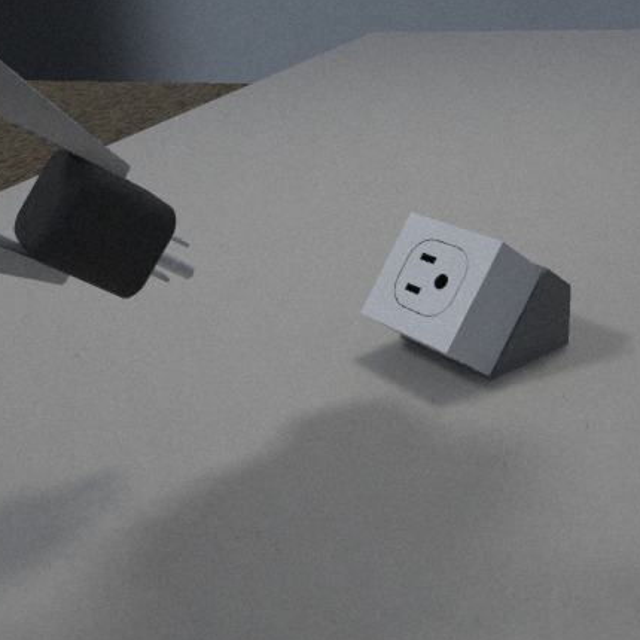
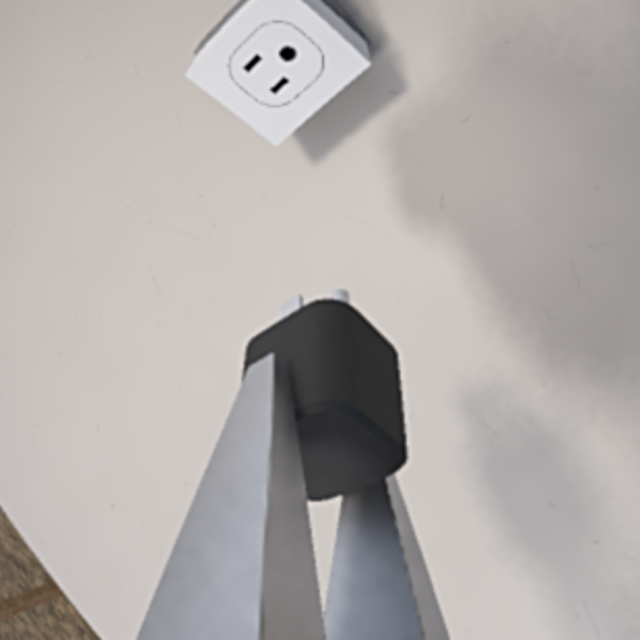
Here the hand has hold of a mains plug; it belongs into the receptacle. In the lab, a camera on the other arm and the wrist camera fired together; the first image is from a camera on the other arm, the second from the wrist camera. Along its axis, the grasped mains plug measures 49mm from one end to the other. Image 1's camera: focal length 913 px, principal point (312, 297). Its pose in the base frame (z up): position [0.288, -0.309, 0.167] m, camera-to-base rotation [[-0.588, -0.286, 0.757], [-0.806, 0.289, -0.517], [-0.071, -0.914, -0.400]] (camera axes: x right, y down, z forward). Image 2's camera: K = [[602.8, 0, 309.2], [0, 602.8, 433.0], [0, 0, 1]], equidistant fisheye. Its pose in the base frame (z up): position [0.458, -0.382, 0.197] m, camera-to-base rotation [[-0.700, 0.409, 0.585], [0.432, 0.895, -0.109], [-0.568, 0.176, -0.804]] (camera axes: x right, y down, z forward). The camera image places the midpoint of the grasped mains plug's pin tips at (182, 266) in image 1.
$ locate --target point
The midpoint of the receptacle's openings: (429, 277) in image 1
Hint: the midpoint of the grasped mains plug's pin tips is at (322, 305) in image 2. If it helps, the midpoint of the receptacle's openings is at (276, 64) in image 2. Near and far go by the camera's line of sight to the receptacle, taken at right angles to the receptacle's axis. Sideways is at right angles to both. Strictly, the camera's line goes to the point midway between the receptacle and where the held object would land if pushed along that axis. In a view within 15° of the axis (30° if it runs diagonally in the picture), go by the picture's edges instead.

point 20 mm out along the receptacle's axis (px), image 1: (396, 256)
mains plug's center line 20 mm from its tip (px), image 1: (131, 241)
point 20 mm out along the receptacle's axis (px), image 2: (271, 84)
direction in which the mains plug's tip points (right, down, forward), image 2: [0.02, -0.81, 0.59]
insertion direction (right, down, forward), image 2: [0.02, -0.81, 0.59]
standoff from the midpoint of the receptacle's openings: 89.7 mm
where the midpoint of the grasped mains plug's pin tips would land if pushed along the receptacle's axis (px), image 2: (323, 150)
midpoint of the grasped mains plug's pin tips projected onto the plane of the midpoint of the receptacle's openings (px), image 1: (363, 353)
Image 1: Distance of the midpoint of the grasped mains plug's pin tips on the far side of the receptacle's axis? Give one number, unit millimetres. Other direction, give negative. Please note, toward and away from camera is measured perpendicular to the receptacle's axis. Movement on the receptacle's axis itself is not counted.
11.2
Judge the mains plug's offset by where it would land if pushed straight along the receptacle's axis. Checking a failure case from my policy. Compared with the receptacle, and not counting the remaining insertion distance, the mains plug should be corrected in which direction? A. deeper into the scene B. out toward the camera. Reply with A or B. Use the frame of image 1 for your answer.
B
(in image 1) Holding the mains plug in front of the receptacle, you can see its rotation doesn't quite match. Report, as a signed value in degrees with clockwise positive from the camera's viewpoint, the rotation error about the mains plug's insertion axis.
+6 degrees
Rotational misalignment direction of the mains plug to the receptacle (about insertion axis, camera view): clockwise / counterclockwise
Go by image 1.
clockwise
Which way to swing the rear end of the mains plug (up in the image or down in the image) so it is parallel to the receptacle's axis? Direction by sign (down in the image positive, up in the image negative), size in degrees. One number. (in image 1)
0
